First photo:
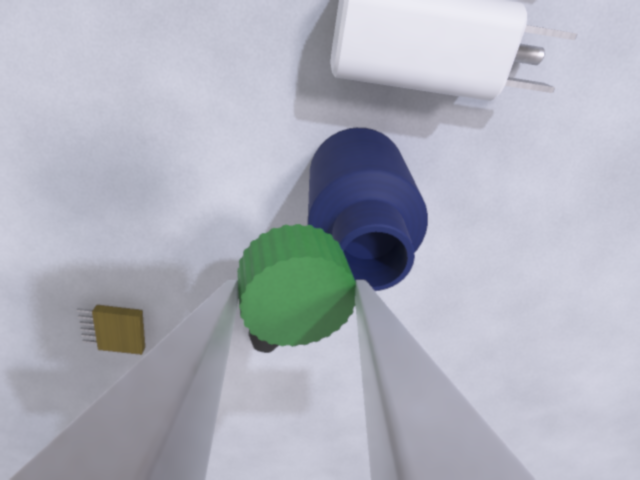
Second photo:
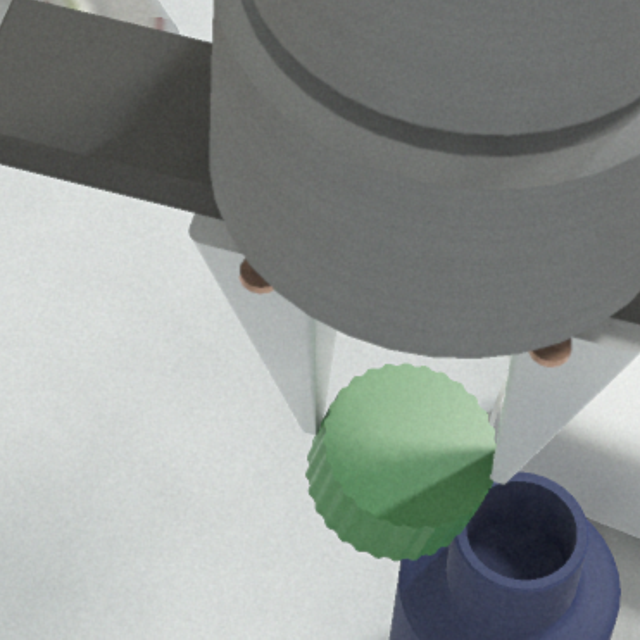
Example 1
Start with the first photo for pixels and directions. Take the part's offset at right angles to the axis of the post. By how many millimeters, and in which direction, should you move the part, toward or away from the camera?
1.7 mm away from the camera
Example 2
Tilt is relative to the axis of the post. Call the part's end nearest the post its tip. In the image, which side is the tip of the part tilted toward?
Left
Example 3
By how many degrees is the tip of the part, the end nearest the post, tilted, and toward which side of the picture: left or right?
10° to the left
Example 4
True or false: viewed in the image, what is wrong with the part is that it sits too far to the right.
False
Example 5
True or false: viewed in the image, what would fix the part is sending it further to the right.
True
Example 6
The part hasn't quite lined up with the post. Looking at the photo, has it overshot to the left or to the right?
It has overshot to the left.
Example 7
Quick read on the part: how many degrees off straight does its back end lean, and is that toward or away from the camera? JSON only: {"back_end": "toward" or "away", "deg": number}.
{"back_end": "away", "deg": 4}
